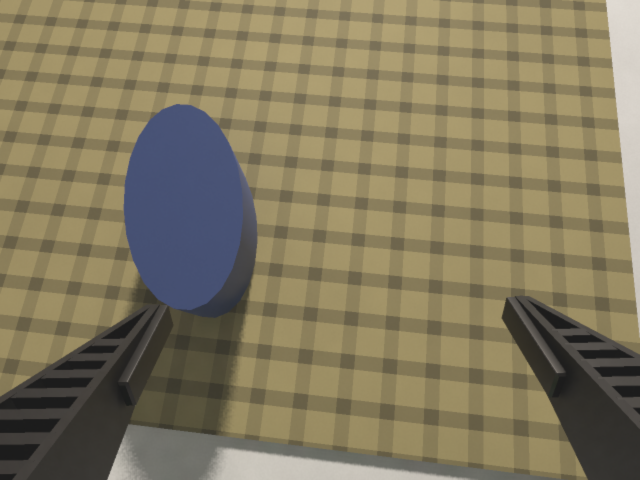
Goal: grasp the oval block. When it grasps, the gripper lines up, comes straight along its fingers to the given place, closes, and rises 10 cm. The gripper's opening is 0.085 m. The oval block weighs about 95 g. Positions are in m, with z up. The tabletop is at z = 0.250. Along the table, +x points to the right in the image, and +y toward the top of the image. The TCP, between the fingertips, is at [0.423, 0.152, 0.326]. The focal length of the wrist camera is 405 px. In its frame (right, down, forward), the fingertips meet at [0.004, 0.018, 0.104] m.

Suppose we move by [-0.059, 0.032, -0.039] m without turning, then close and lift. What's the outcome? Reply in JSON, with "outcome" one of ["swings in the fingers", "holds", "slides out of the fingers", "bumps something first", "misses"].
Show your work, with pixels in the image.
Open fingertips: [63, 238] and [289, 232]
Their height above the table: 0.037 m
Way in: clear.
Between the pads: nothing. They close 0.002 m short of it.
Answer: {"outcome": "misses"}

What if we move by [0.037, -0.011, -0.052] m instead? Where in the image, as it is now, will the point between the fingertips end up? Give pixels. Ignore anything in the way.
[434, 355]

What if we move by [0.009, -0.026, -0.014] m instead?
[368, 412]

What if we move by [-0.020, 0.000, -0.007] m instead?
[263, 313]

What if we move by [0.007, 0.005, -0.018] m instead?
[357, 301]

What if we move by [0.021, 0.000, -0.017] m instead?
[407, 316]

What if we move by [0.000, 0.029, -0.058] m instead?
[333, 253]
